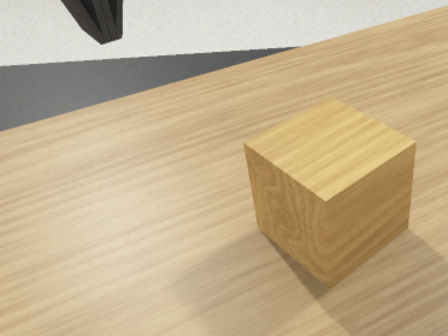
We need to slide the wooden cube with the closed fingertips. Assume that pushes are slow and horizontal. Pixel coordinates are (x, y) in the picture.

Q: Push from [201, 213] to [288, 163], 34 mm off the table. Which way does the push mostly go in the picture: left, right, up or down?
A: right

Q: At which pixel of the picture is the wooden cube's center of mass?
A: [331, 187]

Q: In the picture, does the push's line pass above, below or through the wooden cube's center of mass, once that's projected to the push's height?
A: Above it

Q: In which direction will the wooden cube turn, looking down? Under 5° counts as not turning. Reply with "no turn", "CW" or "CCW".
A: CW
